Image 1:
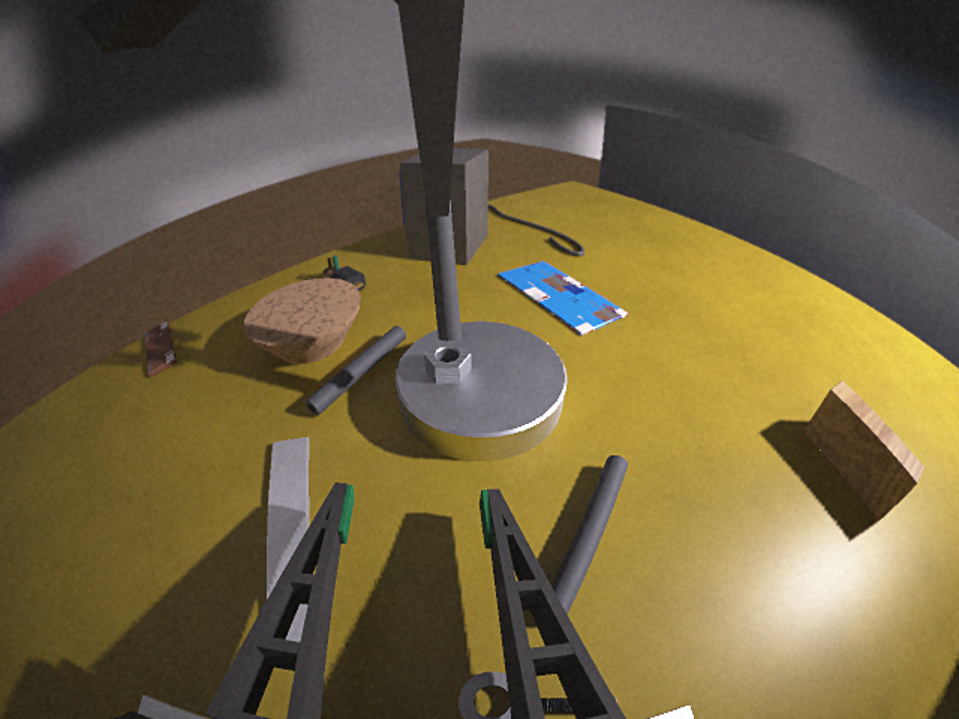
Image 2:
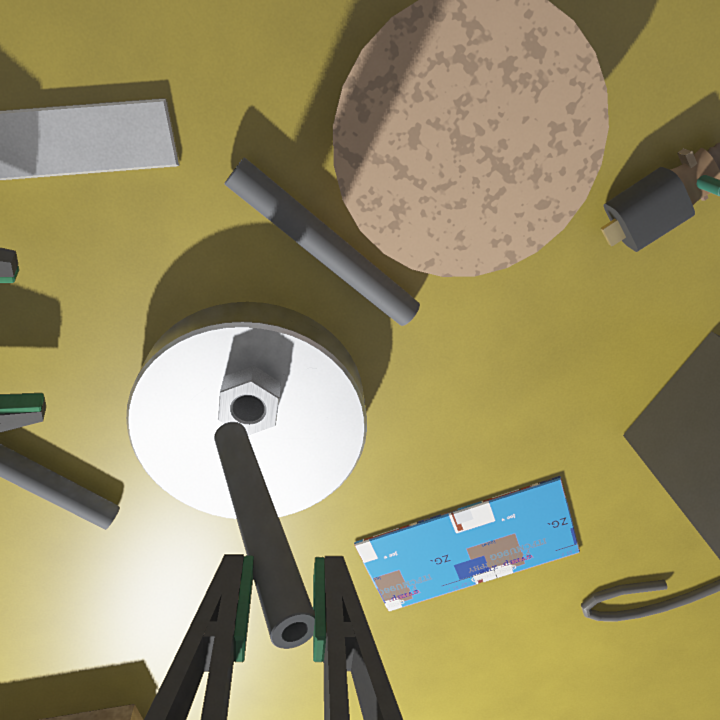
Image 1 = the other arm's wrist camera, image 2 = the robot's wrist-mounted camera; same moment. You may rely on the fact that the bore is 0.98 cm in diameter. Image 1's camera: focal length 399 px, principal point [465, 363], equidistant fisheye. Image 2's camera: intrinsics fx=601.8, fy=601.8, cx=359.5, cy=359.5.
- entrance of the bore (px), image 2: [248, 409]
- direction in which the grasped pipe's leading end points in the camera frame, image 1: [0.07, 0.91, 0.40]
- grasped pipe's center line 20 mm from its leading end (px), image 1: [445, 289]
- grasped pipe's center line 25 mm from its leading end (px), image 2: [248, 489]
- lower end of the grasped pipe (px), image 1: [449, 337]
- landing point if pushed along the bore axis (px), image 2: [235, 412]
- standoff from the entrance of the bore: 12.0 mm

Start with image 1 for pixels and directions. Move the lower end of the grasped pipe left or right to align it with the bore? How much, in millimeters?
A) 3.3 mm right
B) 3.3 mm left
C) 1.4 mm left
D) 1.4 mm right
C

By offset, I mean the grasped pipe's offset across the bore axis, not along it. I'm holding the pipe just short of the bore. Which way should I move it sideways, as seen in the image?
Left.

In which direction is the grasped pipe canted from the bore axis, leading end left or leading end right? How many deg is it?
2 degrees right

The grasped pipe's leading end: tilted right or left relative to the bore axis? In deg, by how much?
2 degrees right

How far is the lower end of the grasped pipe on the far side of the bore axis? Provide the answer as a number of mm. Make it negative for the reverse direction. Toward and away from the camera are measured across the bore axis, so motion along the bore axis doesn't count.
-3.9
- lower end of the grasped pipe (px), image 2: [230, 435]

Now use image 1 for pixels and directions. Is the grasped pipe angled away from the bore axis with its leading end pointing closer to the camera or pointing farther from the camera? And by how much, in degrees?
17 degrees closer
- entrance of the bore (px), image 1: [447, 354]
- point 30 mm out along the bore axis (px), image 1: [444, 294]
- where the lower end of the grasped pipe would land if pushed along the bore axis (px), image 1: [451, 359]
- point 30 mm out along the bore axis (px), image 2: [237, 472]
